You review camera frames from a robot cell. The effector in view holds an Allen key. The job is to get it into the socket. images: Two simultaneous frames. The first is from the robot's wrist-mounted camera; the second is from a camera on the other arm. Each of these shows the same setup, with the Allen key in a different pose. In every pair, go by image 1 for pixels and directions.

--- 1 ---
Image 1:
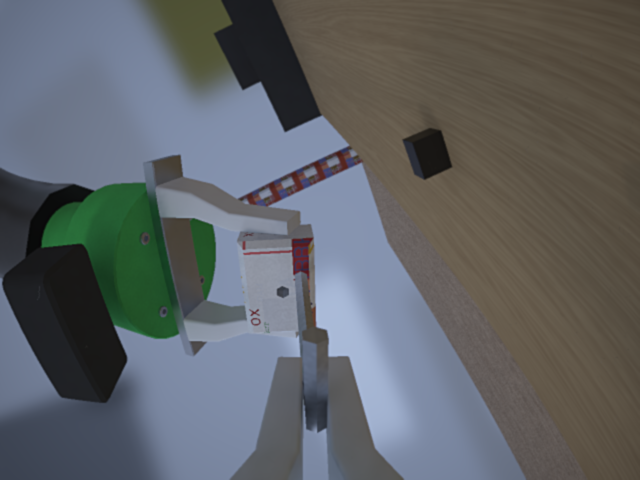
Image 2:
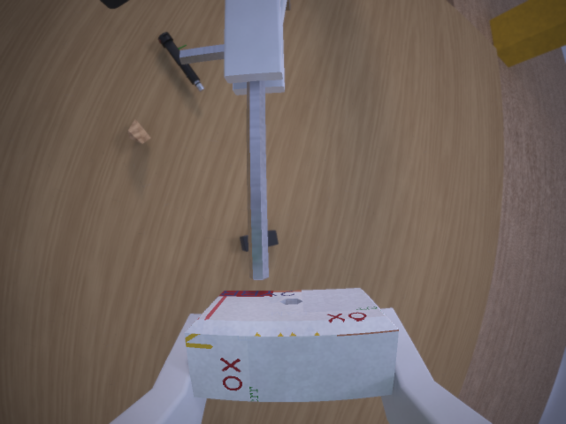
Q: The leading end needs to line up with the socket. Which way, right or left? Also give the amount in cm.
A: left, 0.63 cm

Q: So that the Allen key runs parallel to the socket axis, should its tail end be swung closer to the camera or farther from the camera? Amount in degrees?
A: 0°

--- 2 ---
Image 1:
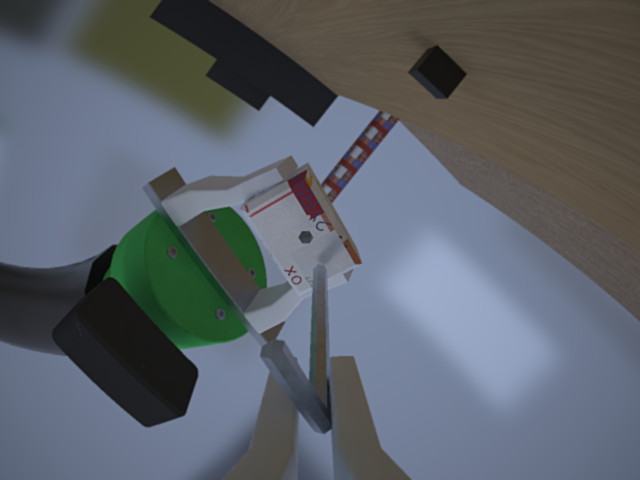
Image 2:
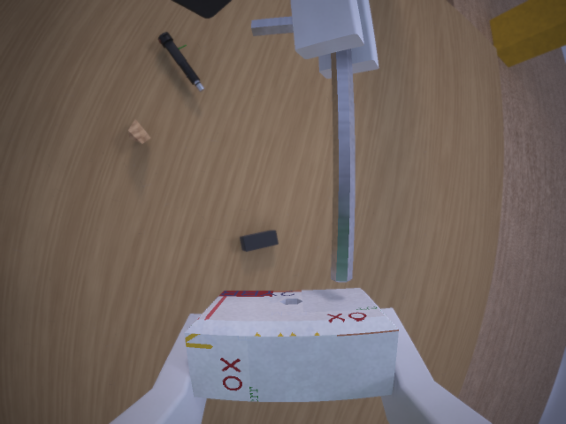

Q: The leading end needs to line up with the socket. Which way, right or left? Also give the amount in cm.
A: left, 0.45 cm

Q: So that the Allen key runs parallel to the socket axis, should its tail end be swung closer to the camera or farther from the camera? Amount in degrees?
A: closer, 3°

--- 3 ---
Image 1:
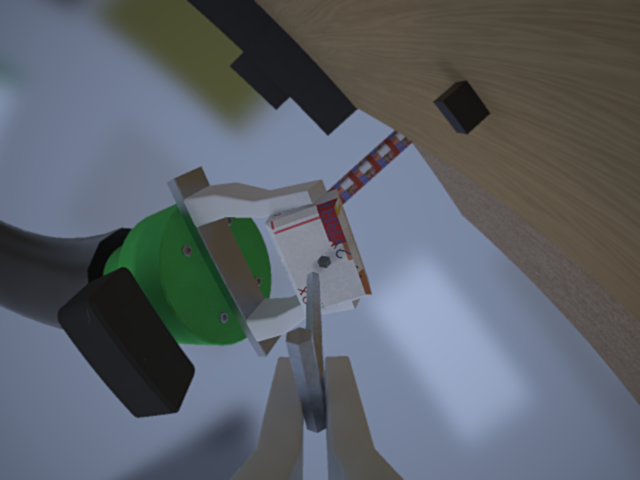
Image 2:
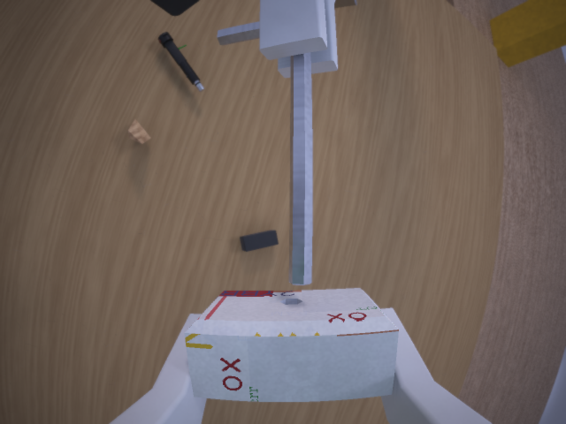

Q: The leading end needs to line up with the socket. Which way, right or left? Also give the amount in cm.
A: right, 0.34 cm

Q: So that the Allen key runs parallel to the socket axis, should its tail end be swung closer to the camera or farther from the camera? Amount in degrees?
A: closer, 1°

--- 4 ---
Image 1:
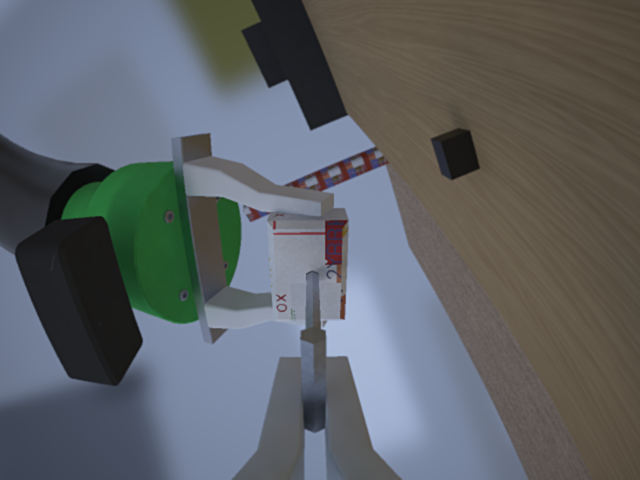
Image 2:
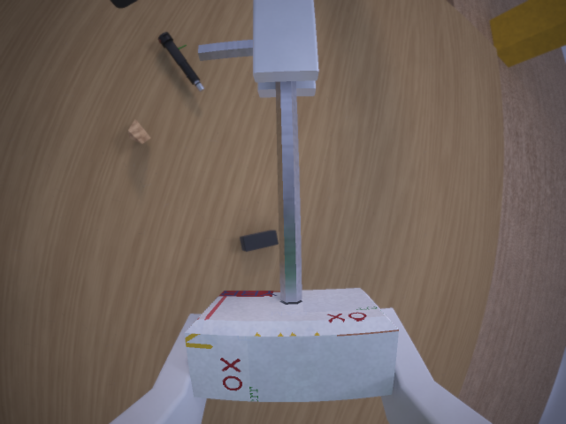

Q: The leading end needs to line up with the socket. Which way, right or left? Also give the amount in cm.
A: 0.00 cm

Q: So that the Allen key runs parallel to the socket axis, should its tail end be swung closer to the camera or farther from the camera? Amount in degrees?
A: 0°

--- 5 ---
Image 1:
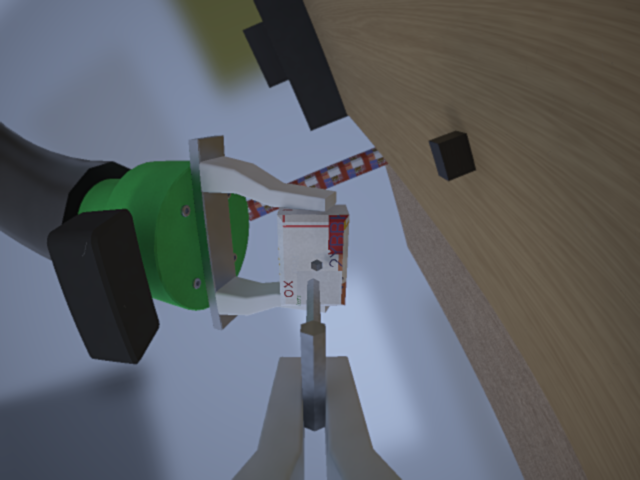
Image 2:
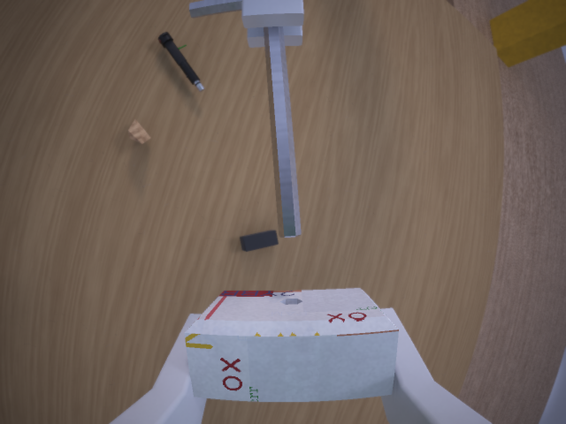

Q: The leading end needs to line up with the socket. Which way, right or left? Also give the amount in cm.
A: right, 0.14 cm

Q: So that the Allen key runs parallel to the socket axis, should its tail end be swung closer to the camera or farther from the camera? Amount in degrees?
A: farther, 3°

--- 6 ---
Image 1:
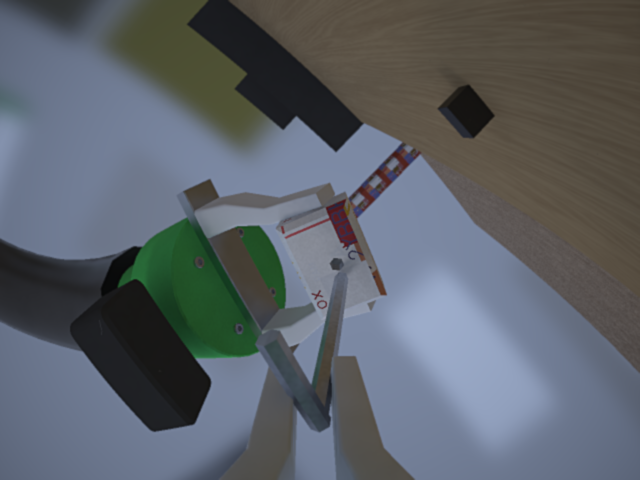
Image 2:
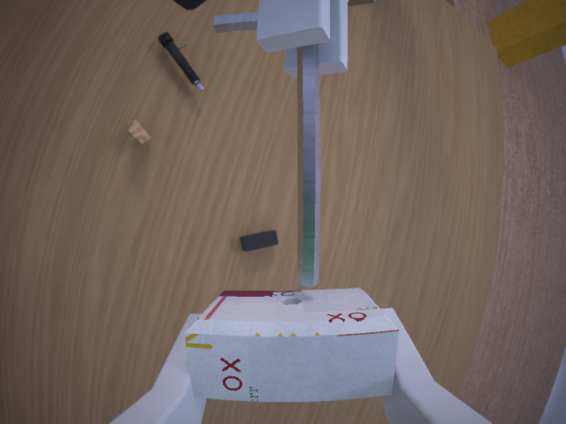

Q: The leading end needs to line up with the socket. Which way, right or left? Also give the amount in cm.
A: left, 0.14 cm

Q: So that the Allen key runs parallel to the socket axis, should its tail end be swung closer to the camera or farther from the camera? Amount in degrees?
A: closer, 4°
